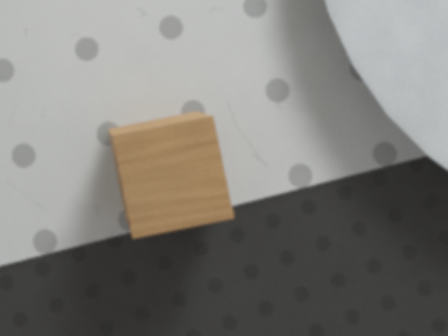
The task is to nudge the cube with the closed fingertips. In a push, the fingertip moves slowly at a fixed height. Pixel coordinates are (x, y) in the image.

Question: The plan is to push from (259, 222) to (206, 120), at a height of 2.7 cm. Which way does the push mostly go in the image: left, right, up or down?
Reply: up

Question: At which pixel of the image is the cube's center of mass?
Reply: (167, 170)

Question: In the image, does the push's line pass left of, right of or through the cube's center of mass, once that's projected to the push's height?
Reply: Right of it

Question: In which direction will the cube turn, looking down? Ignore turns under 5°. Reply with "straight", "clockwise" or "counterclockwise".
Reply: counterclockwise
